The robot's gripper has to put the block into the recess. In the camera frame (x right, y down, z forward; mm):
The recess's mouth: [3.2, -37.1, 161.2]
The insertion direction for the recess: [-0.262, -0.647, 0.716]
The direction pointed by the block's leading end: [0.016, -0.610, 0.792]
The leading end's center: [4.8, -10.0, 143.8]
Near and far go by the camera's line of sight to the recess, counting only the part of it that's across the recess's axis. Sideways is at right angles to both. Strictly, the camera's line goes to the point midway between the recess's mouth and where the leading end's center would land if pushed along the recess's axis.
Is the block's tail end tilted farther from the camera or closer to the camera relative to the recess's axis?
closer
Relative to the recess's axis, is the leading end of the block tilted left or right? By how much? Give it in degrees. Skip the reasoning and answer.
13° right
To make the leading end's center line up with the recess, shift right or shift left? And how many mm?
9.4 mm right
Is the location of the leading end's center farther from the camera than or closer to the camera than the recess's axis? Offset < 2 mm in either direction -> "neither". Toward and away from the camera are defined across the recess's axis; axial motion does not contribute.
farther
